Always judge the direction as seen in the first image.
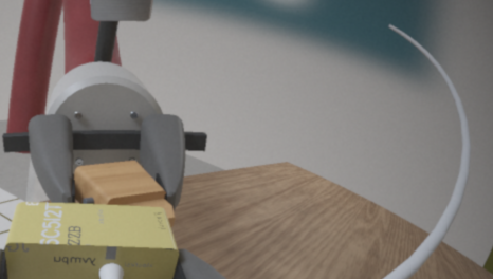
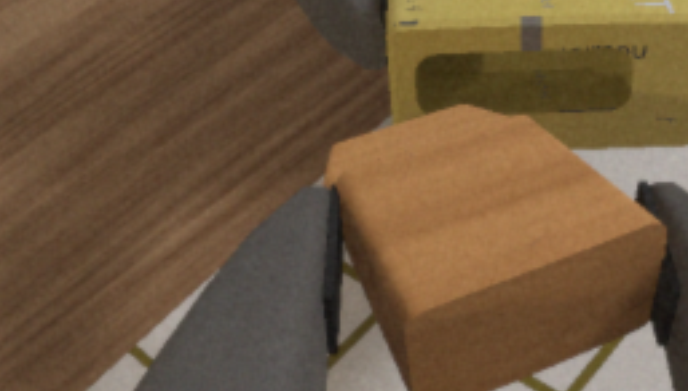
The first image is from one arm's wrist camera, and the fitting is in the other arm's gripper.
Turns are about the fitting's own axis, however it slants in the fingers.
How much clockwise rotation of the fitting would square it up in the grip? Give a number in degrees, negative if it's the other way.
-5
